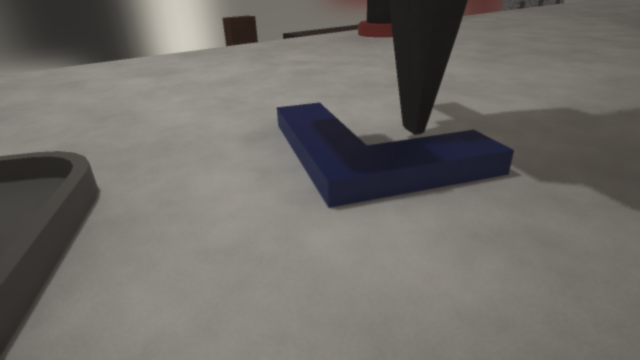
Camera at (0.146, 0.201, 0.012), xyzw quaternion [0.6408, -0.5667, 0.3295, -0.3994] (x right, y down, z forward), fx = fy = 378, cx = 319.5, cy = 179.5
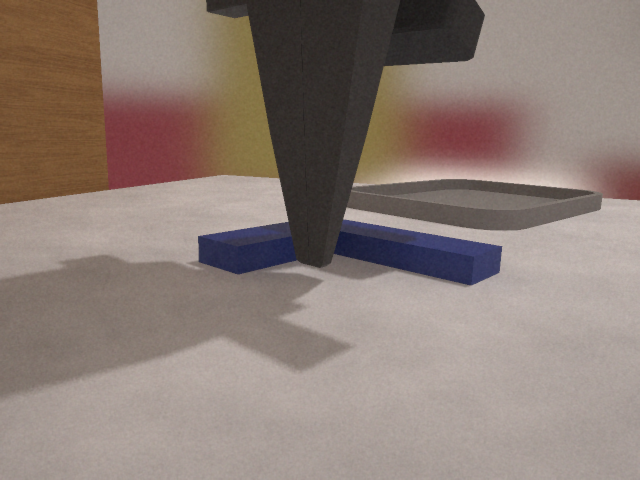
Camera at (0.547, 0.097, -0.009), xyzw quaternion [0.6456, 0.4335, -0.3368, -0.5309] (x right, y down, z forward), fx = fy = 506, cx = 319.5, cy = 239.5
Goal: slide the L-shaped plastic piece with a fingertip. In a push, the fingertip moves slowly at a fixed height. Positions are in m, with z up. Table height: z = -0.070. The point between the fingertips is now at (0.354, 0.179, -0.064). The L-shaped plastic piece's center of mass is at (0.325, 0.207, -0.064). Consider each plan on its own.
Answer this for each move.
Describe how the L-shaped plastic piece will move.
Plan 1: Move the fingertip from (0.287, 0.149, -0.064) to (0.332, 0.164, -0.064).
It slides, and turns counterclockwise by about 25° (seen from above).
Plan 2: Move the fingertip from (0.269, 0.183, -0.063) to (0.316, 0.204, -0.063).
It slides along with almost no turn.
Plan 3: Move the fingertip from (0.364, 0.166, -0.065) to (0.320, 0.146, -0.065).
It slides, and turns clockwise by about 20° (seen from above).
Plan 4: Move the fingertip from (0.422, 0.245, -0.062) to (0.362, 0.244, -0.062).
It slides, and turns counterclockwise by about 10° (seen from above).
